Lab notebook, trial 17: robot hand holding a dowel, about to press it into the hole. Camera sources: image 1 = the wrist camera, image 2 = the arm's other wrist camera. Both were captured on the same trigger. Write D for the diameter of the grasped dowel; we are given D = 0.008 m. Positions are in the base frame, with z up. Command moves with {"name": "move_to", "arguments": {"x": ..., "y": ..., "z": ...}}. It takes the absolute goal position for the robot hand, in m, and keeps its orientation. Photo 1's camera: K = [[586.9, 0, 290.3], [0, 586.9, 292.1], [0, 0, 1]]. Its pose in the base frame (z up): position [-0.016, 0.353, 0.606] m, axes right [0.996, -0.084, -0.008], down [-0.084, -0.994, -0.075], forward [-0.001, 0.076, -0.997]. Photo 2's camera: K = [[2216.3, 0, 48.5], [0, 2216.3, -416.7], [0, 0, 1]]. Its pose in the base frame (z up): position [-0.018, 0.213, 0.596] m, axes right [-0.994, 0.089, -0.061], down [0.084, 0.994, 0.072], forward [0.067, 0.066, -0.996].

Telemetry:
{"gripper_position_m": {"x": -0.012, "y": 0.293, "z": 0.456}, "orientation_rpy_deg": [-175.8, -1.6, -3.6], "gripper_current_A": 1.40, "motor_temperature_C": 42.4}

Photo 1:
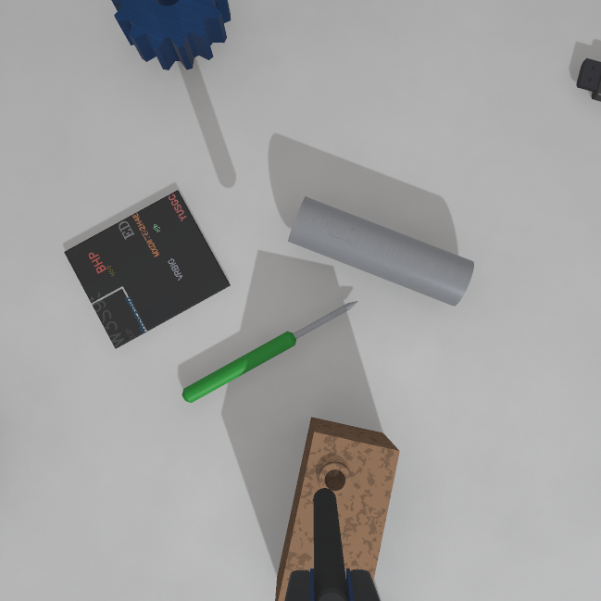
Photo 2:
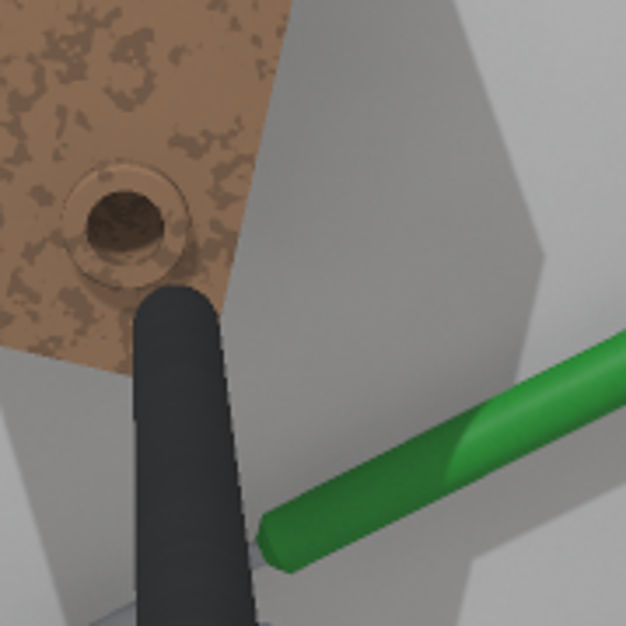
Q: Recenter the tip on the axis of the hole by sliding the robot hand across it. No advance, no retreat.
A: {"name": "move_to", "arguments": {"x": -0.007, "y": 0.293, "z": 0.456}}
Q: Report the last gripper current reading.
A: 1.40 A
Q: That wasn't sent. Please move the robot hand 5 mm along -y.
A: {"name": "move_to", "arguments": {"x": -0.012, "y": 0.288, "z": 0.456}}
